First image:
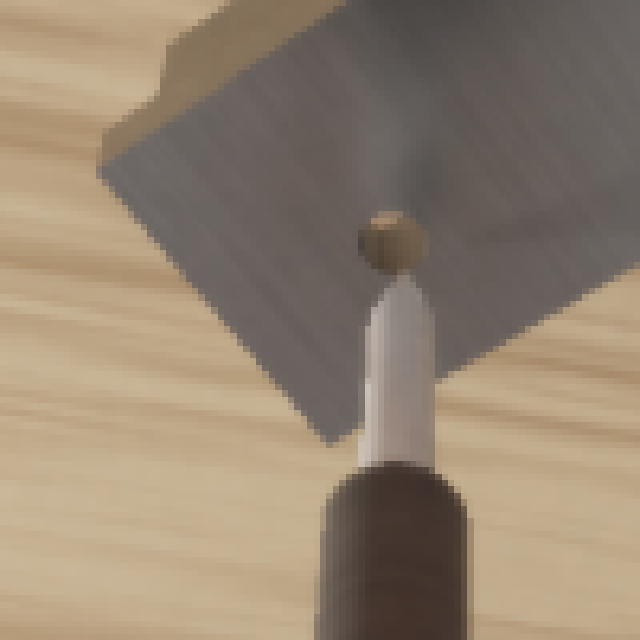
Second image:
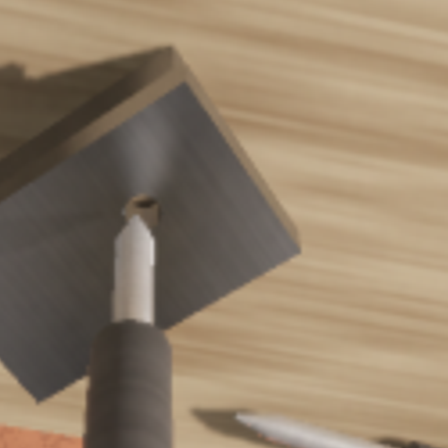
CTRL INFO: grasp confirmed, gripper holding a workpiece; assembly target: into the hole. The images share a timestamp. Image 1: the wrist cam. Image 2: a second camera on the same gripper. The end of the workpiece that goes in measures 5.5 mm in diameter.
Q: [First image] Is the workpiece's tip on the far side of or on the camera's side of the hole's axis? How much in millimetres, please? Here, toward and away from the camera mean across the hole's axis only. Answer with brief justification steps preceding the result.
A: The first image: tip at (404, 275), hole at (392, 243)
The second image: tip at (135, 216), hole at (143, 213)
Let g be the gap along the axis, d the offset away from the first image's camera, and s the offset to the right in the first image
s ≈ 1.1 mm
In the first image it looks 2.7 mm out along the axis: 0.48 g + 0.88 d - 0.01 s = 2.7
In the second image it looks 0.6 mm out along the axis: 0.45 g - 0.89 d - 0.01 s = 0.6
Solving: g = 3.6 mm, d = 1.1 mm
So: Far side, 1.1 mm

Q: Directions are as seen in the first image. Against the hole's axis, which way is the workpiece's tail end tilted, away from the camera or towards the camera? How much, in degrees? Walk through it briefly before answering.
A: Tip at (404, 275)
30 mm back along its center line: (397, 466)
If it were straight, that would be at (398, 471)
The difference has a component of 5.0 px towards the camera
At about 10.86 px/mm, that's 5.0 / 10.86 = 0.5 mm
Its tail end leans asin(0.5 / 30) = 1° that way, so its tip points away from the camera
So: Towards, 1°
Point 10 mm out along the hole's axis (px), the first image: (390, 301)
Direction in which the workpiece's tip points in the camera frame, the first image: [0.00, -0.65, 0.76]
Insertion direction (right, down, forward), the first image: [0.00, -0.67, 0.75]
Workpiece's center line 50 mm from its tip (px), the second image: (129, 410)
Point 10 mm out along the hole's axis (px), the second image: (142, 243)
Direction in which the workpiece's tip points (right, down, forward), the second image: [0.00, -0.65, 0.76]
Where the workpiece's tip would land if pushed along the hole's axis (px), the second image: (136, 206)
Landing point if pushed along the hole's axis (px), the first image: (404, 255)
